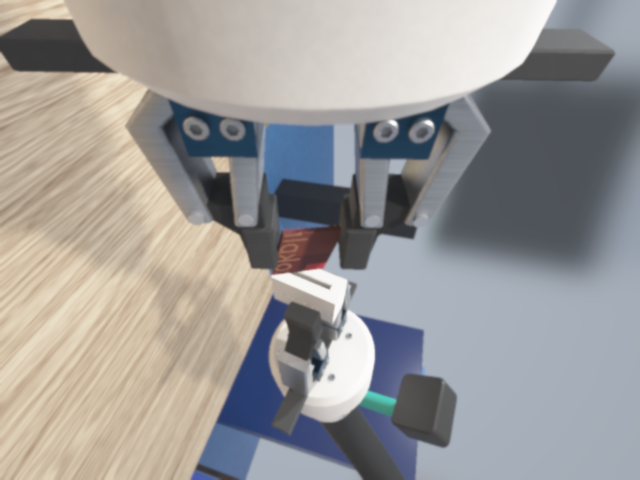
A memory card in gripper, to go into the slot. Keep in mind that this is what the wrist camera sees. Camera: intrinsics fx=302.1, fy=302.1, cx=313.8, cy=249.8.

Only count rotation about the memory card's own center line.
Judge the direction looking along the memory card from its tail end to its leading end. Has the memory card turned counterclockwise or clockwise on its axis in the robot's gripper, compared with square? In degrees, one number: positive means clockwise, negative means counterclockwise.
-15
